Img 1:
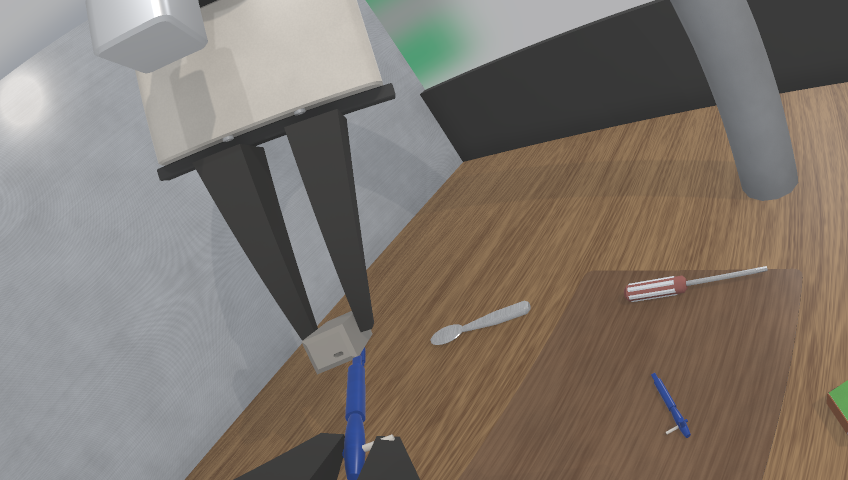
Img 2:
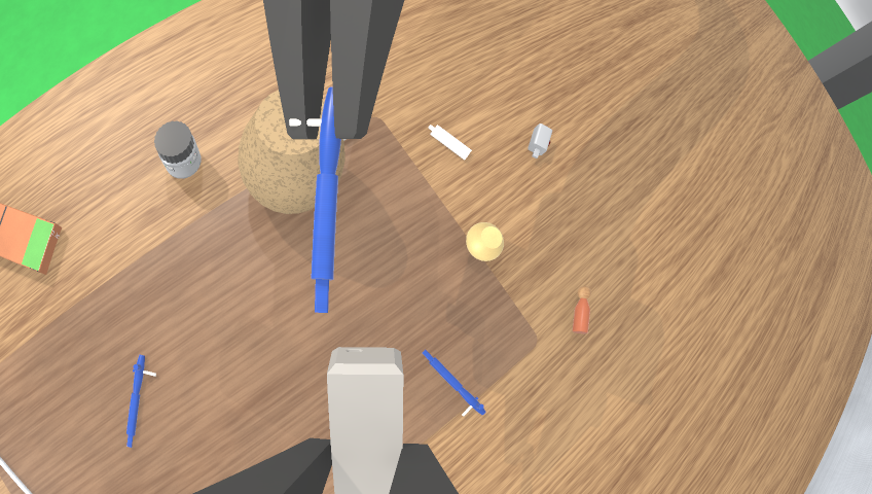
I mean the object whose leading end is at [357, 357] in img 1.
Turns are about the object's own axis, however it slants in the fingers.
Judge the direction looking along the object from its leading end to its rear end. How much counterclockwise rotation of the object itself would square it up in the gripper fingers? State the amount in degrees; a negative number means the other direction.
24
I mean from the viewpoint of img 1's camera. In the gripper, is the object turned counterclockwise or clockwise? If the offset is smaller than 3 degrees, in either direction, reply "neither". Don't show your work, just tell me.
counterclockwise
